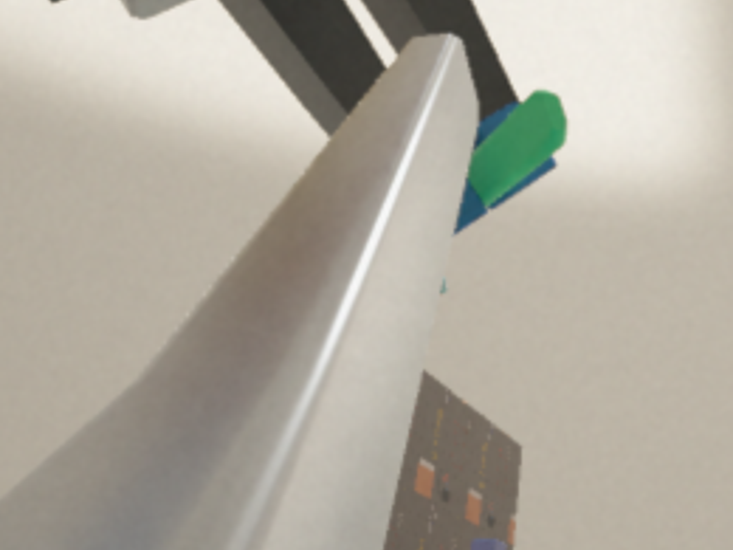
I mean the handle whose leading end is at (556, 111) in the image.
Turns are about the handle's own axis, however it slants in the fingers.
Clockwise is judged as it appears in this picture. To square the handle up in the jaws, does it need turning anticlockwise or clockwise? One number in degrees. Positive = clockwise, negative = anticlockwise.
-17
